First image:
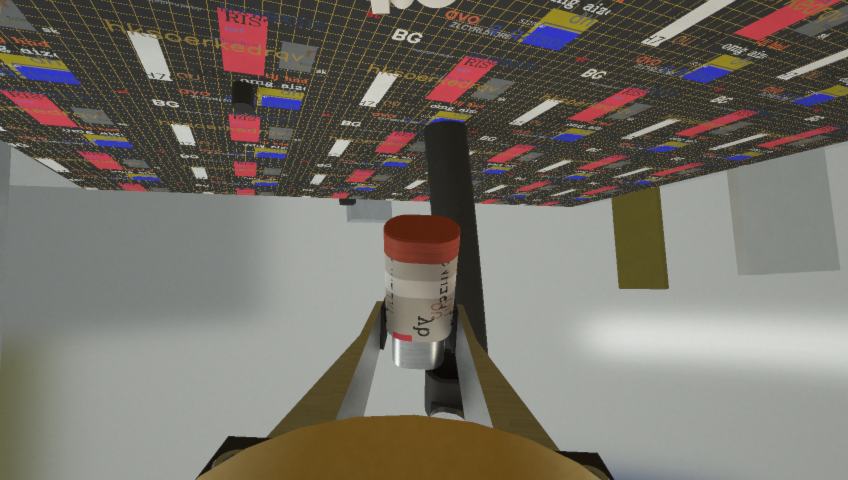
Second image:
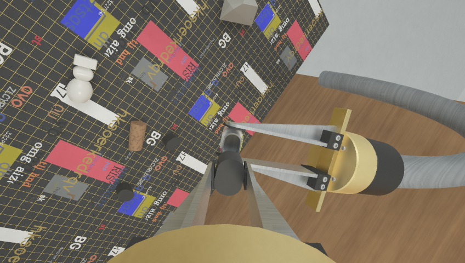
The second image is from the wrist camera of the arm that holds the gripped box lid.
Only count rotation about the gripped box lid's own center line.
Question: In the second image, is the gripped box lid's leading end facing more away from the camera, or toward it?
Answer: Away

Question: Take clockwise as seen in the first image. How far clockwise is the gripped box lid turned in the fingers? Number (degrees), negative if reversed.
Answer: -11
